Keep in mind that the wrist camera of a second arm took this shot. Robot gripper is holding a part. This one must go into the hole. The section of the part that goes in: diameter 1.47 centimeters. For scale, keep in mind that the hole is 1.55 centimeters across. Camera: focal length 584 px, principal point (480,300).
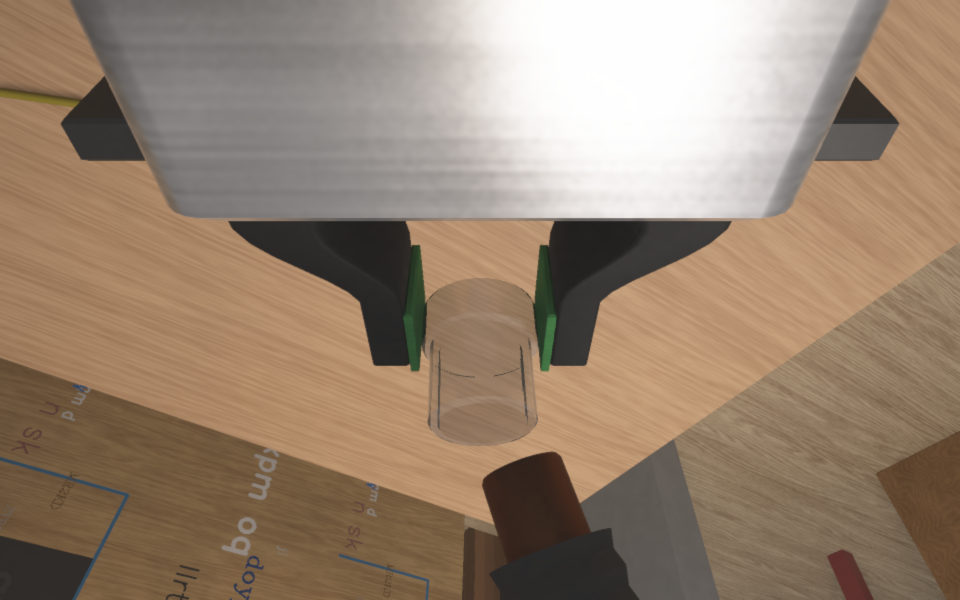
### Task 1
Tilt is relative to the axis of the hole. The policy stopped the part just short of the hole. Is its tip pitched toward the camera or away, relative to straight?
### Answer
Its tip is pitched toward the camera.

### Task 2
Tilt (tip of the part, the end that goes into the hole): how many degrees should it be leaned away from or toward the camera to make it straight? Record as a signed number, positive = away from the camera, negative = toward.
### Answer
9°

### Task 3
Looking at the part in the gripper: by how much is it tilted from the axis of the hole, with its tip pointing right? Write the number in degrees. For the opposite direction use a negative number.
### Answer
-16

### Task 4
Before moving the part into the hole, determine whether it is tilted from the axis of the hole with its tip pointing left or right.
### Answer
Left

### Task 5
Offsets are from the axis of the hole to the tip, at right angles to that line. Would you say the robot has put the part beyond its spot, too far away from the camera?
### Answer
Yes

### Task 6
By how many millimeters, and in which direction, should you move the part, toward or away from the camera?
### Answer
7 mm toward the camera
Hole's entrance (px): (482,424)
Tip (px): (520,467)
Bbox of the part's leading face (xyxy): [482, 451, 557, 483]
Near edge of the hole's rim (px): (480,403)
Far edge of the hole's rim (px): (484,443)
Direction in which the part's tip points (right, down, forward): [-0.31, -0.83, 0.46]
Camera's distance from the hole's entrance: 10.2 cm
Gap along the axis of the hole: 5 mm
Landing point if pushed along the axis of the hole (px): (518,439)
